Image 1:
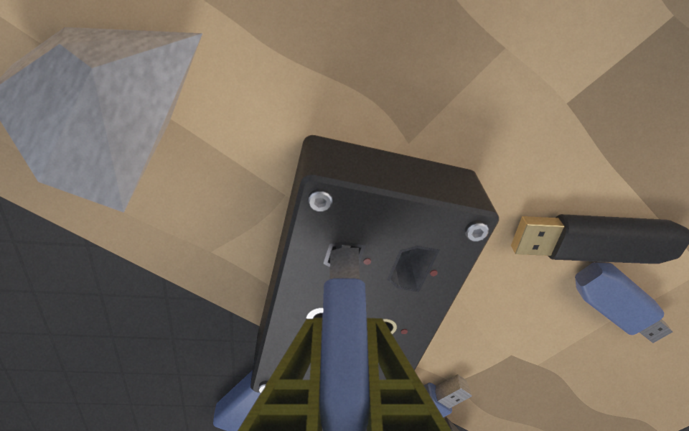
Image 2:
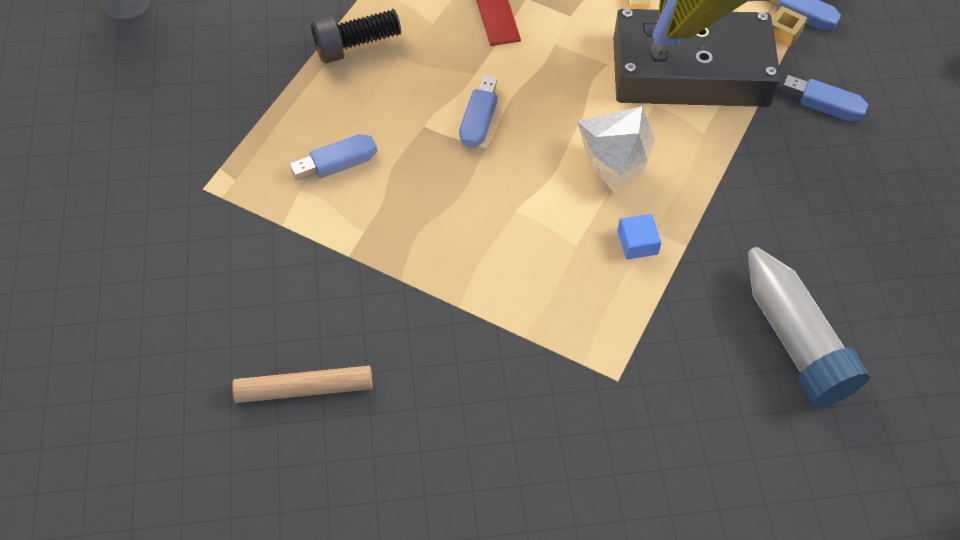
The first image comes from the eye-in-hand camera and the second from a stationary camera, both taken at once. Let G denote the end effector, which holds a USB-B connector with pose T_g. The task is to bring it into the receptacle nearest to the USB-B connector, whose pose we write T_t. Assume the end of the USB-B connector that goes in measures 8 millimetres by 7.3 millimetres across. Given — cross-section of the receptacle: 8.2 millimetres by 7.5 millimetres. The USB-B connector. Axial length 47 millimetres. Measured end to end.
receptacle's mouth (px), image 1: (343, 256)
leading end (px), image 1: (344, 257)
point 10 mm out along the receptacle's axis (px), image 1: (345, 283)
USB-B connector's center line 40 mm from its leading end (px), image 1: (344, 410)
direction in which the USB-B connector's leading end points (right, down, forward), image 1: [0.00, -0.71, 0.70]
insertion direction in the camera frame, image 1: [-0.04, -0.58, 0.81]
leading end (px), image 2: (658, 54)
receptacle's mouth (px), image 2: (659, 55)
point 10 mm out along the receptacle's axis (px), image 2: (662, 42)
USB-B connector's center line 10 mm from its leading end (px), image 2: (664, 42)
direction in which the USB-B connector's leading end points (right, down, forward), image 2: [-0.18, 0.52, 0.84]
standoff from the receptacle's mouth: 0.8 mm
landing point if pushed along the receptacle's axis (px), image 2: (658, 55)
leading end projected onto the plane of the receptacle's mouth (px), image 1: (344, 255)
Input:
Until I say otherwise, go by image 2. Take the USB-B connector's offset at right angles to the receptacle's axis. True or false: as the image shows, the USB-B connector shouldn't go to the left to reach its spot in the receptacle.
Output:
True
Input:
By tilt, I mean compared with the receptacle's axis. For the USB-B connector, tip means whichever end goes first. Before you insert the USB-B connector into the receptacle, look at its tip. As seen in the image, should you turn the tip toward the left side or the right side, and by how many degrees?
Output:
The right side, 9.8 degrees
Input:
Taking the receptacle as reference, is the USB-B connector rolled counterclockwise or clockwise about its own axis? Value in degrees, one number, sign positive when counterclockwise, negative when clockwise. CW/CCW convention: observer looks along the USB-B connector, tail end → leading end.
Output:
15.2
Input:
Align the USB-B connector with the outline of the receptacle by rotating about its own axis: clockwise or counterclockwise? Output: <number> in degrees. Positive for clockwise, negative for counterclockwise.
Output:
15.2
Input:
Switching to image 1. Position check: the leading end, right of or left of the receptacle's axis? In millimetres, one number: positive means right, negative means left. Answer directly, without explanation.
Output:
0.2
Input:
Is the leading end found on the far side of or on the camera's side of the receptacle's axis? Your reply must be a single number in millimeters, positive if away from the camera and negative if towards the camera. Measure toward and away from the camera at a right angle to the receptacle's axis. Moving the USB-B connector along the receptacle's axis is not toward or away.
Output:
-0.6
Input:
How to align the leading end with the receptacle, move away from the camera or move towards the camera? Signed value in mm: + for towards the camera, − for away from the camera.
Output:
-0.6
